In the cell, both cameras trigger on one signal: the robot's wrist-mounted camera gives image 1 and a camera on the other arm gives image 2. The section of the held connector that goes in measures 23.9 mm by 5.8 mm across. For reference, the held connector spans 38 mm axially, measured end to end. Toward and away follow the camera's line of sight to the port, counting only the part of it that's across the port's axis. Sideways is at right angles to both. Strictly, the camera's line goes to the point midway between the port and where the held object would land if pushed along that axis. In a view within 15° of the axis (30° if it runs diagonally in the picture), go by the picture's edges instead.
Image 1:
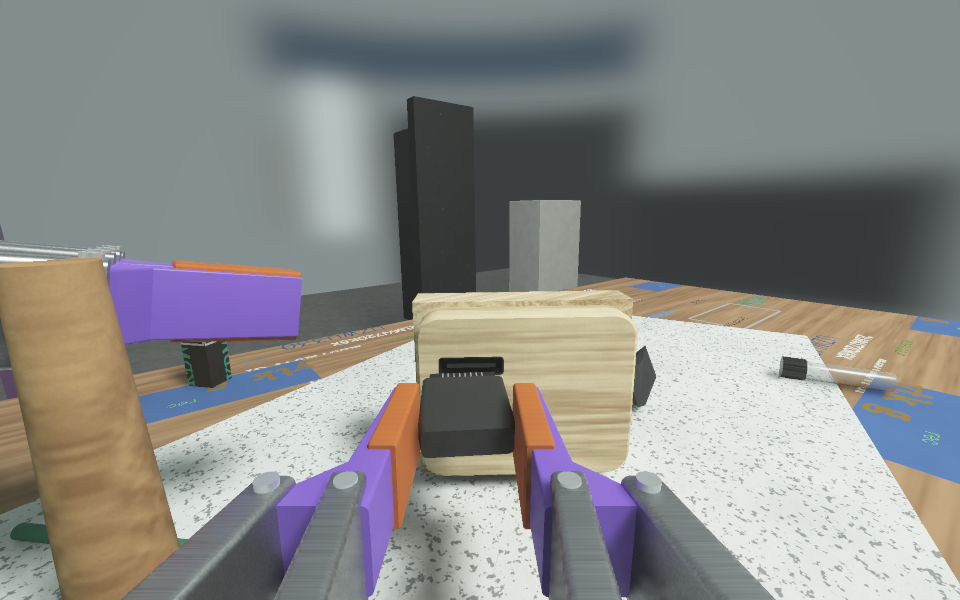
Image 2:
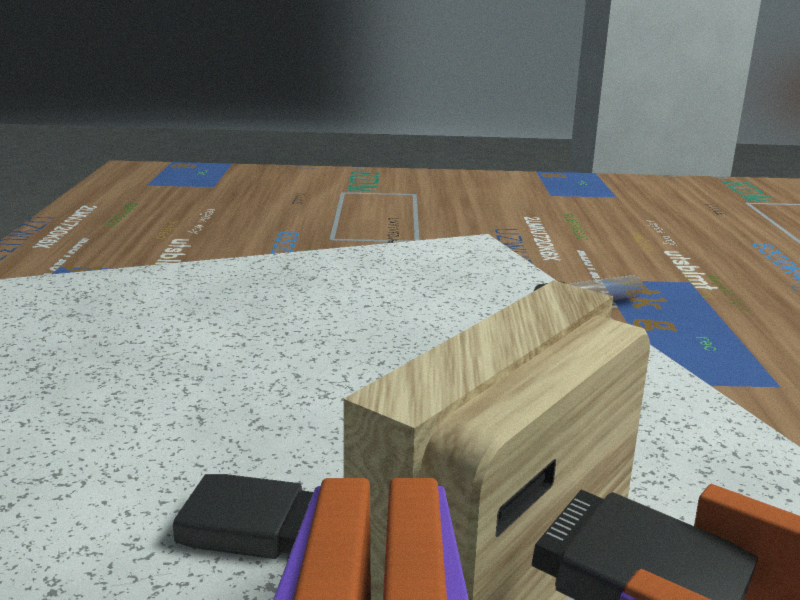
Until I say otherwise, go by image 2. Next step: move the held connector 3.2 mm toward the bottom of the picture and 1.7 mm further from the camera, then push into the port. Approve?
No. That move goes the wrong way. Tilt the held connector's back end 6 degrees nearer to the camera, pivoting on its tip. Move the held connector 3.2 mm toward the top of the picture and 1.7 mm further from the camera. Then push it straight in.
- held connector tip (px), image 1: (462, 379)
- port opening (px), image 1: (471, 366)
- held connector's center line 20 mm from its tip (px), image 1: (464, 408)
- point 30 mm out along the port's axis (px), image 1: (470, 401)
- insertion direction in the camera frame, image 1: [-0.02, -0.22, 0.98]
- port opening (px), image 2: (527, 496)
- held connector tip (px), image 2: (556, 525)
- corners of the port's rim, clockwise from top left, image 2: (498, 510), (555, 460), (552, 483), (496, 535)
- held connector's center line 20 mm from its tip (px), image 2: (647, 567)
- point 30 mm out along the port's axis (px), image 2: (657, 552)
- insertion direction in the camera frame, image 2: [-0.80, -0.25, 0.55]
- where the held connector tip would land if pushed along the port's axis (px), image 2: (519, 508)
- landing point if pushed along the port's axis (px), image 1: (462, 369)
